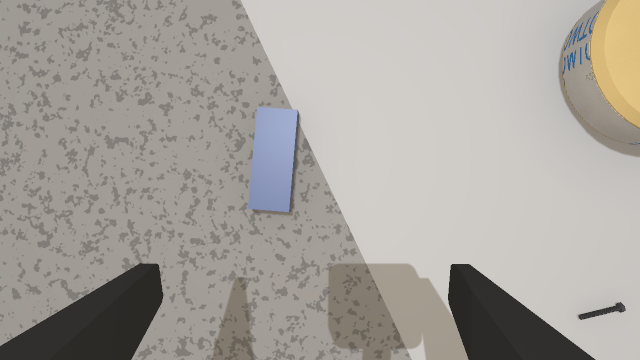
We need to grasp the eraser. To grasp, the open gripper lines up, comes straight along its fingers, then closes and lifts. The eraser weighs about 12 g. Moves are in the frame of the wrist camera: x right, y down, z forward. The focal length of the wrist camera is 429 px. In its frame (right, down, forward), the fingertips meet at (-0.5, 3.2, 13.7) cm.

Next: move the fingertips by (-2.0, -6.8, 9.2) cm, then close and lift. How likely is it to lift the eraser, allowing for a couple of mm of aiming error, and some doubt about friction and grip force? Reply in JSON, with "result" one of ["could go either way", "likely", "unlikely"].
{"result": "could go either way"}
